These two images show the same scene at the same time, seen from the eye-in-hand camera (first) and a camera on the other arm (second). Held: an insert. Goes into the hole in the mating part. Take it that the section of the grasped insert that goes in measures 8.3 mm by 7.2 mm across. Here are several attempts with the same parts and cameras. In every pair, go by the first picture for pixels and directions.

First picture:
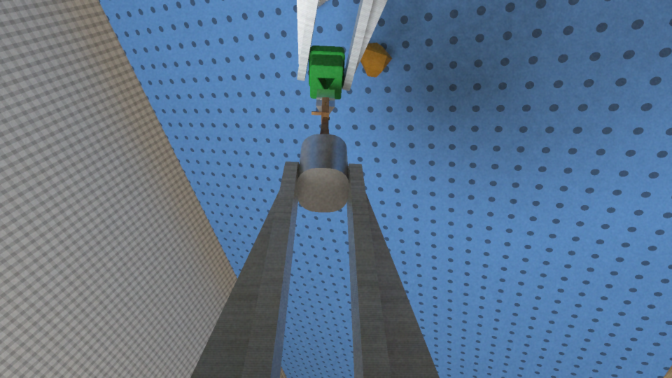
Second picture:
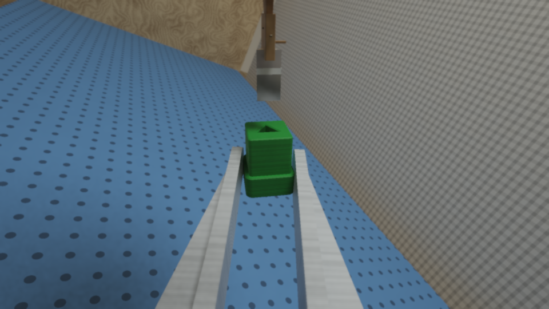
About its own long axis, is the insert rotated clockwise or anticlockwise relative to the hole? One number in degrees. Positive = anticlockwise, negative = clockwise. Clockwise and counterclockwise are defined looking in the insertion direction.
0

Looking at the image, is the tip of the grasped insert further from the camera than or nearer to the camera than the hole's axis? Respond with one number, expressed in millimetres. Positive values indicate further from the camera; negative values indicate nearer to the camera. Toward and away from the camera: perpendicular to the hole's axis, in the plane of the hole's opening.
0.0

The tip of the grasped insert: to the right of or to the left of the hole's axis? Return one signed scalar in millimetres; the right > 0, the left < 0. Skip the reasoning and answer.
0.0

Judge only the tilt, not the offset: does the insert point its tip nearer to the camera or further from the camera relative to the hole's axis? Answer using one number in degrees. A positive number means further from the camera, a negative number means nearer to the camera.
0

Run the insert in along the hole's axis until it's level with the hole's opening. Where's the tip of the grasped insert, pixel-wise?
(326, 83)

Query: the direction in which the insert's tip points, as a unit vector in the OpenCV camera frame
[-0.01, -0.66, 0.75]

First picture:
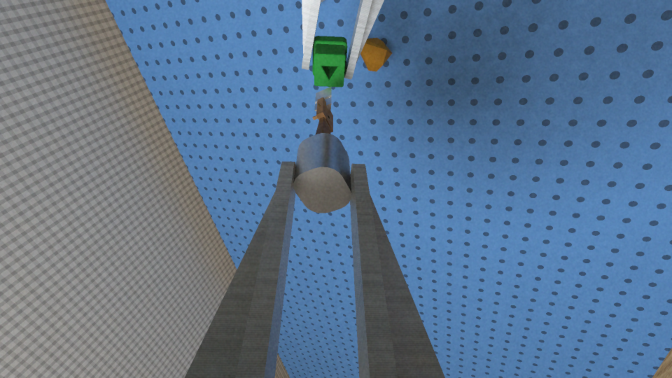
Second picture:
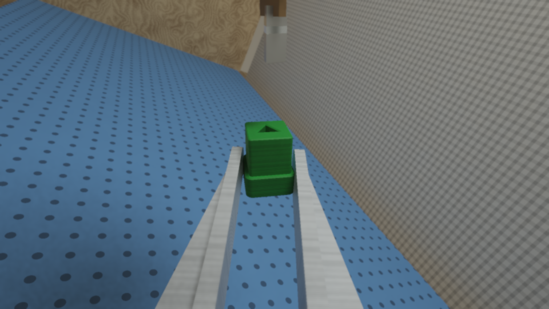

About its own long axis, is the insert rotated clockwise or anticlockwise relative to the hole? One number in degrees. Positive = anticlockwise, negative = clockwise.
27

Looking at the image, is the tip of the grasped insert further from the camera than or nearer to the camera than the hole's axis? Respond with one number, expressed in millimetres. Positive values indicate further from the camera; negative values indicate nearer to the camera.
1.0

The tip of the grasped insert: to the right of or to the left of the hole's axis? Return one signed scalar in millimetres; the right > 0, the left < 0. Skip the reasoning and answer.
-1.6

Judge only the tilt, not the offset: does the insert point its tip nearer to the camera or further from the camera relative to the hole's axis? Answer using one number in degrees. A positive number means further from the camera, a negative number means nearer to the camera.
0

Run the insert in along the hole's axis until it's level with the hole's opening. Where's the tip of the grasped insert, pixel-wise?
(326, 73)

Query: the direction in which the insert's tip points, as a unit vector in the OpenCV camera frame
[-0.01, -0.66, 0.75]

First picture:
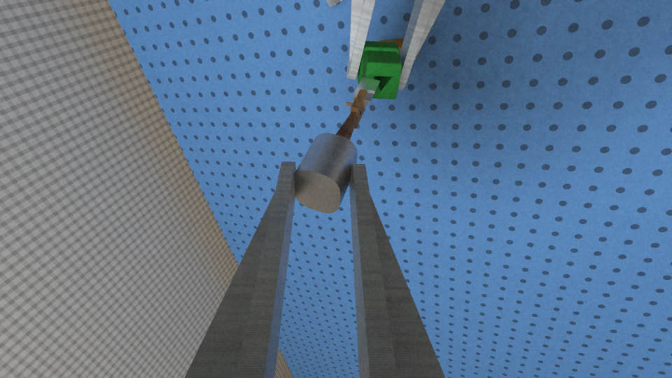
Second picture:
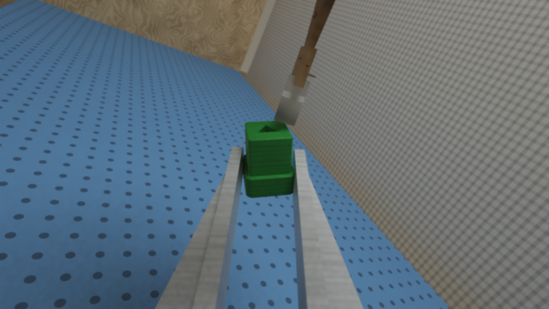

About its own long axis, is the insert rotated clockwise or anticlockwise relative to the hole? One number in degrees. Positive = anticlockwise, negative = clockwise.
0

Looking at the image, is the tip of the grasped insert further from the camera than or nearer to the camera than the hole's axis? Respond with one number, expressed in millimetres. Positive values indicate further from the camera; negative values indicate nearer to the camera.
-2.3

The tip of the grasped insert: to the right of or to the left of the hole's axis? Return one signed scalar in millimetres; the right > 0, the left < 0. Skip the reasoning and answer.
-5.1

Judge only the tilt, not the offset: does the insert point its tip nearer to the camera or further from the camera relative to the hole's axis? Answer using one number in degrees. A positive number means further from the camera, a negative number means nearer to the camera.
0

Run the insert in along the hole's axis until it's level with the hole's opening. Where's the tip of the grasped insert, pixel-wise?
(370, 80)

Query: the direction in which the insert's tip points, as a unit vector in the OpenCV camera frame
[0.32, -0.71, 0.63]

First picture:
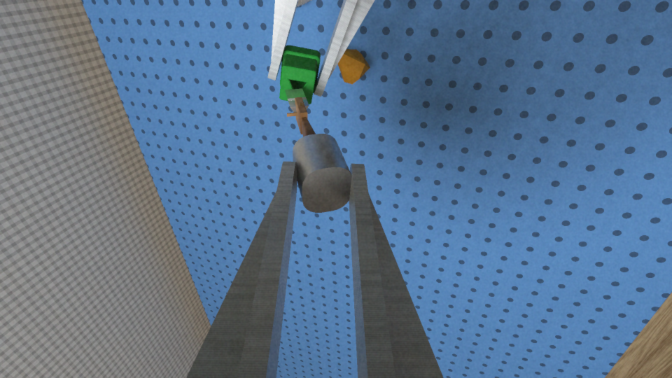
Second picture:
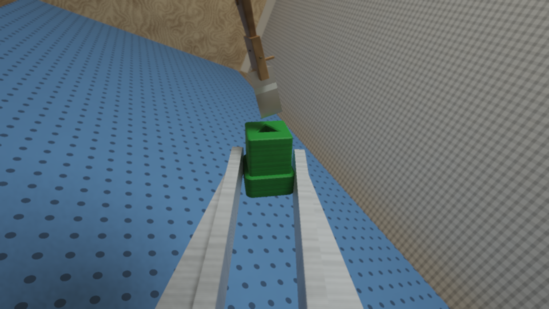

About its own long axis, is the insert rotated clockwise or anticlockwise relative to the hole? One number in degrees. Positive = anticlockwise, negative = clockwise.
9

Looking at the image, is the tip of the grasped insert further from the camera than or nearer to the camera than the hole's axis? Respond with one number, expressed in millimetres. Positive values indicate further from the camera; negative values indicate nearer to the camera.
1.3

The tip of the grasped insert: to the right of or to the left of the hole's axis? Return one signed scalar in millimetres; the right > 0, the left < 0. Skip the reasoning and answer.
-1.0

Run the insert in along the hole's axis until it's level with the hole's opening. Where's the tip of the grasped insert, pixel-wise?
(294, 88)

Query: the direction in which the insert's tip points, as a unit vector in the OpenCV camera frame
[-0.25, -0.65, 0.72]
